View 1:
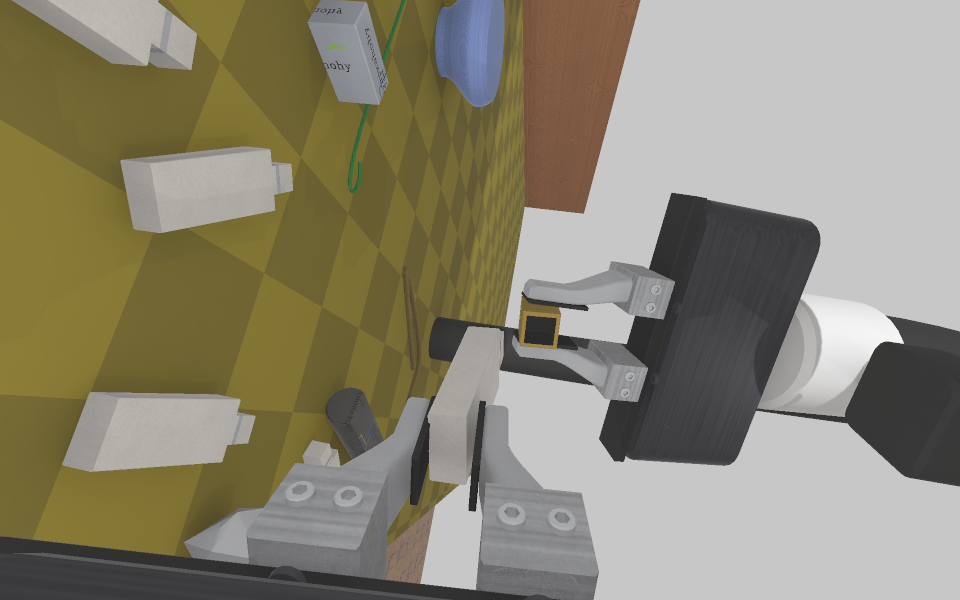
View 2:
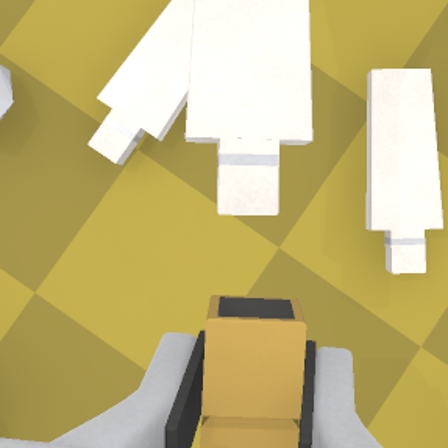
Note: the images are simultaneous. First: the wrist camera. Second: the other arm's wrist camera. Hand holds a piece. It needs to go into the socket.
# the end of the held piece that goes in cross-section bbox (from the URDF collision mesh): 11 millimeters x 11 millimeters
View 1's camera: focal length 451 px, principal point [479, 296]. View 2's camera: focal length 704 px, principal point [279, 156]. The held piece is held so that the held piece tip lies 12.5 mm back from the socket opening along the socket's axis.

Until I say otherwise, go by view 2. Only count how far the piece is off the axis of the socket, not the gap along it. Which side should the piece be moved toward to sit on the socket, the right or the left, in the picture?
right
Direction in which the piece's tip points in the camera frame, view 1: [0.18, -0.30, 0.94]
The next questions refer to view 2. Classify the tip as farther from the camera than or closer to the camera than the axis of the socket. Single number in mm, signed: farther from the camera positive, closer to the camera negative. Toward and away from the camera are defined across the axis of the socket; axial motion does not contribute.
20.1
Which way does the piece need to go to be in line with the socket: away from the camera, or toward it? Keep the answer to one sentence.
It needs to go toward the camera.
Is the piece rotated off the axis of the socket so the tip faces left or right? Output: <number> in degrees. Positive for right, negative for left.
1.9
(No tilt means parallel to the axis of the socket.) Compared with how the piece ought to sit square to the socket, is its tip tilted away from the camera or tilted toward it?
Toward it
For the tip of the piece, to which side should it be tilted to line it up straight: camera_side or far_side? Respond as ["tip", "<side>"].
["tip", "far_side"]
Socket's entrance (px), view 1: [540, 330]
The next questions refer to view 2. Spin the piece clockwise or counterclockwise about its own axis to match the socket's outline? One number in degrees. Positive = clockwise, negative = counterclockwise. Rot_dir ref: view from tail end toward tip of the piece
3.5
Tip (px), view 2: [246, 214]
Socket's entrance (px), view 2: [255, 307]
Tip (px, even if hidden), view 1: [489, 342]
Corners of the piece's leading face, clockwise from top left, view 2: [218, 213], [270, 214], [276, 215], [219, 214]
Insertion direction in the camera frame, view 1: [0.06, -0.28, 0.96]
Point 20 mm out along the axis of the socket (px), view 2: [262, 186]
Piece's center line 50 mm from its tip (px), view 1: [462, 412]
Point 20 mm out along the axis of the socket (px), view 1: [543, 350]
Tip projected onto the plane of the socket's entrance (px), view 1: [490, 331]
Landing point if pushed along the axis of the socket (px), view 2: [242, 279]
